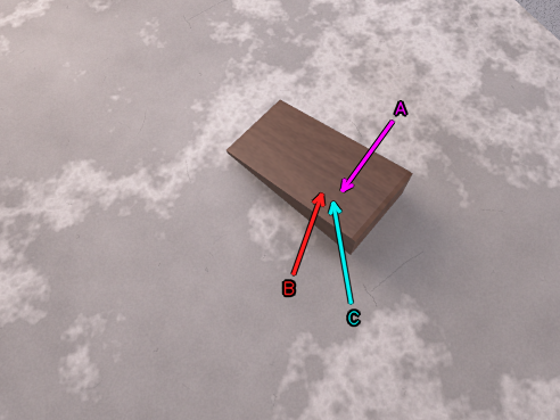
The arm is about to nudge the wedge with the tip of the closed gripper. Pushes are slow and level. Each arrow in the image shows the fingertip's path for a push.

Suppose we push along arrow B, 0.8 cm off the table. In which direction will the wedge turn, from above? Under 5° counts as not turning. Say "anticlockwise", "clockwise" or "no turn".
no turn

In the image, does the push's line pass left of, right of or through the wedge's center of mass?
Through it

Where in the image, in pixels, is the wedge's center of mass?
[329, 178]
